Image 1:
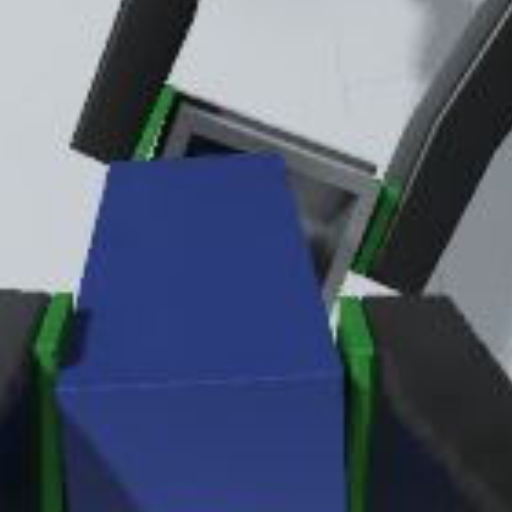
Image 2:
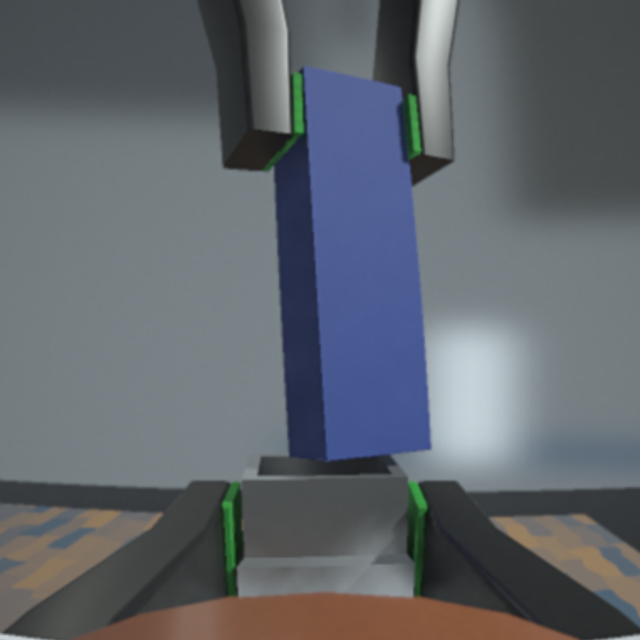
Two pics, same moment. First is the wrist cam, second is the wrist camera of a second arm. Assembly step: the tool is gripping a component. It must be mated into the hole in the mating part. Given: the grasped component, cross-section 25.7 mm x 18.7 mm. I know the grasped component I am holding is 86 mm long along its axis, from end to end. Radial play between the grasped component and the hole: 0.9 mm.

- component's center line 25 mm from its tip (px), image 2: (352, 340)
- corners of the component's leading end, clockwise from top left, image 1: (109, 161), (280, 151), (286, 269), (118, 279)
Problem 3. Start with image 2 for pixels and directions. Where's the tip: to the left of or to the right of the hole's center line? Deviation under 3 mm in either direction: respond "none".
right
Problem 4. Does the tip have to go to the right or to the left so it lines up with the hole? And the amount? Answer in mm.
8 mm left
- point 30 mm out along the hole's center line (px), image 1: (262, 259)
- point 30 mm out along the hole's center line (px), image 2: (321, 326)
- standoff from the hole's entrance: 2 mm
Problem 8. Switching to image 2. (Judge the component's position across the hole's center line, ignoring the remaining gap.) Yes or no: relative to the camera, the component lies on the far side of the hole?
Yes
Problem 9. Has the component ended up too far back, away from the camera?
Yes
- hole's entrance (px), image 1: (251, 226)
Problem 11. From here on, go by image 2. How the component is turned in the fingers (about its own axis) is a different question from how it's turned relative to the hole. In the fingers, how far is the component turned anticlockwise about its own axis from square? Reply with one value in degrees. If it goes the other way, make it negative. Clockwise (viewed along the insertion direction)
4
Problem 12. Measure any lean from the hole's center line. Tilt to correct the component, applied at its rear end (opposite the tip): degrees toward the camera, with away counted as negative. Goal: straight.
7°
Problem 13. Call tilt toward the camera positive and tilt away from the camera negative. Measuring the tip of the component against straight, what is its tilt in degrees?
+7°
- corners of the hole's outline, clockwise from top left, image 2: (261, 456), (378, 454), (392, 474), (256, 476)
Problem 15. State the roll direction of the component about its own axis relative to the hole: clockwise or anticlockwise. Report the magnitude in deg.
24° anticlockwise
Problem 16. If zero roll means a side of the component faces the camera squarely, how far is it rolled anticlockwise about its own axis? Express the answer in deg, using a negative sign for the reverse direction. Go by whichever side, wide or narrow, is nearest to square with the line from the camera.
30
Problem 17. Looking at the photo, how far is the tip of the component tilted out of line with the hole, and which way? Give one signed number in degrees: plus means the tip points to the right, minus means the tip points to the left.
3°
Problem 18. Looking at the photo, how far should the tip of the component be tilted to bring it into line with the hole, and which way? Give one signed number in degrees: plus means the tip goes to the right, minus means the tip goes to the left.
-3°
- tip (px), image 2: (359, 453)
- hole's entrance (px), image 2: (322, 464)
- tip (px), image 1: (198, 216)
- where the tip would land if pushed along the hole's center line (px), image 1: (198, 214)
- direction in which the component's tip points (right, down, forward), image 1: [-0.01, -0.17, 0.99]
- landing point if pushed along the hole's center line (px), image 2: (359, 462)
